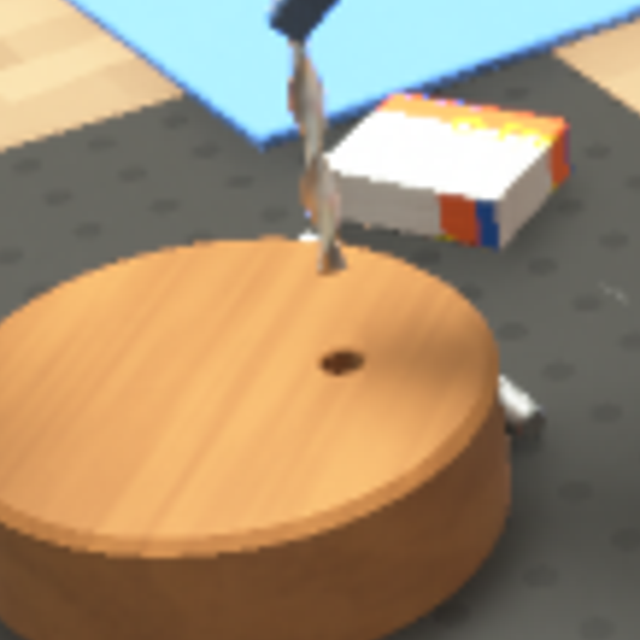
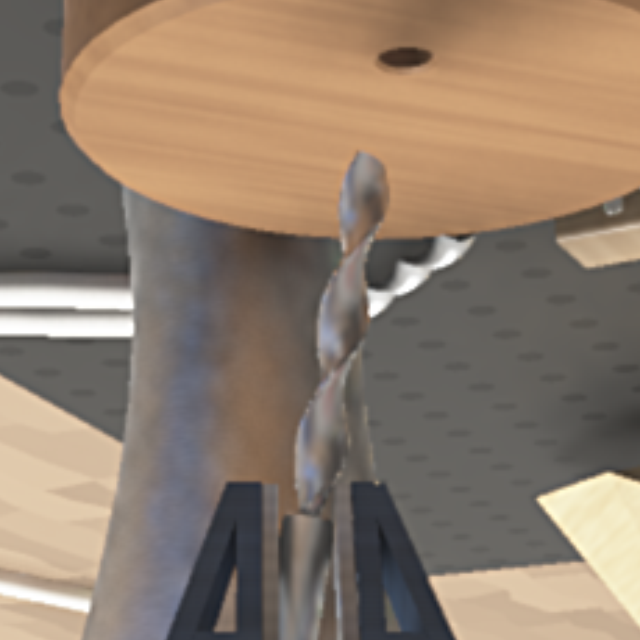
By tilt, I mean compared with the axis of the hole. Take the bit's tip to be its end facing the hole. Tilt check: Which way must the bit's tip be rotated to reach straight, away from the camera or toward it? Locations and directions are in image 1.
The tip must be rotated 11° away from the camera.
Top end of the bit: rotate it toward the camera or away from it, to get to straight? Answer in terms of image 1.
Toward
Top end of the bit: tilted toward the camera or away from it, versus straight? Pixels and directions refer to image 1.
Away
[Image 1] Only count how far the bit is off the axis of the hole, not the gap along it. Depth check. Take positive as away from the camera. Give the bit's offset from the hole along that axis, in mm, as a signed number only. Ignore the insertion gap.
+4
